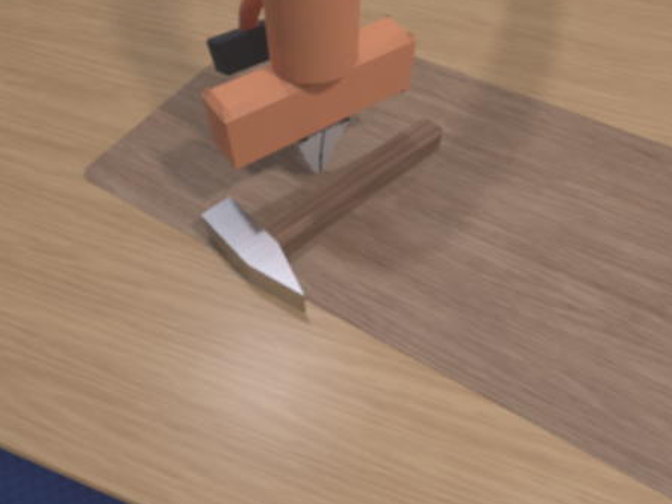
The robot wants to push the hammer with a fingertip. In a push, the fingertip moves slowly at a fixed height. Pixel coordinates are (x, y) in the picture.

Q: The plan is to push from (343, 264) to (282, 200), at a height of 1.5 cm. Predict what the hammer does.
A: It slides, and turns counterclockwise by about 40° (seen from above).
